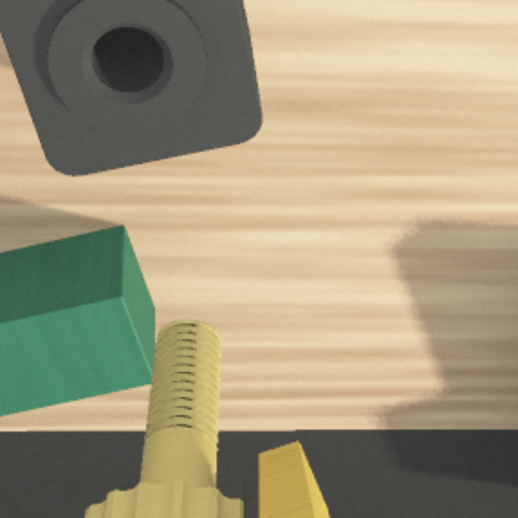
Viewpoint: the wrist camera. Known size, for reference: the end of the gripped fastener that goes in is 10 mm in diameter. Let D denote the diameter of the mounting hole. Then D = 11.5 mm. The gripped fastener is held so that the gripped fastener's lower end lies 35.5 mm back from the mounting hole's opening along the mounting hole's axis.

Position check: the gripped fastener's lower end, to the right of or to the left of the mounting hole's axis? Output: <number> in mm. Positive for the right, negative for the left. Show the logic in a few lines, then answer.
Leading end at (188, 341), mounting hole at (127, 64)
Gap along the axis ≈ 35.5 mm
Pushed straight in, it lands at (183, 204)
Its miss has a component of 55.4 px to the right
Scale that way ≈ 6.1 px/mm
Offset = 55.4 / 6.1 = 9.1 mm
So: +9.1
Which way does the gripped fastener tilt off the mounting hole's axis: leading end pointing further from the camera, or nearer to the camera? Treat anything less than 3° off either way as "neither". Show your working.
Leading end at (188, 341)
30 mm back along its center line: (176, 506)
If it were straight, that would be at (194, 500)
The difference has a component of 5.9 px further from the camera
At about 5.3 px/mm, that's 5.9 / 5.3 = 1.1 mm
Its rear end leans asin(1.1 / 30) = 2° that way, so its leading end points nearer to the camera
So: neither
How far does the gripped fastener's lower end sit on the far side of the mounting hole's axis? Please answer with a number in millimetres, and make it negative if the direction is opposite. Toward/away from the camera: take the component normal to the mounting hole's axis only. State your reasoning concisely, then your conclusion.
Leading end at (188, 341), mounting hole at (127, 64)
Gap along the axis ≈ 35.5 mm
Pushed straight in, it lands at (183, 204)
Its miss has a component of 139.6 px further from the camera
Scale that way ≈ 5.24 px/mm
Offset = 139.6 / 5.24 = 26.6 mm
So: +26.6
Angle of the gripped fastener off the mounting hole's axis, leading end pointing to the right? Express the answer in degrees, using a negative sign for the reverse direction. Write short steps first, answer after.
Leading end at (188, 341)
30 mm back along its center line: (176, 506)
If it were straight, that would be at (194, 500)
The difference has a component of 18.5 px to the left
At about 7.97 px/mm, that's 18.5 / 7.97 = 2.3 mm
Its rear end leans asin(2.3 / 30) = 4° that way, so its leading end points to the right
So: +4
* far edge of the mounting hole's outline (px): (128, 96)
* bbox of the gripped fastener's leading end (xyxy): [156, 317, 221, 365]
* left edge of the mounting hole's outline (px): (90, 64)
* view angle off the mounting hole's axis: 27°
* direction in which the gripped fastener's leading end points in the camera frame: [0.02, -0.63, 0.78]
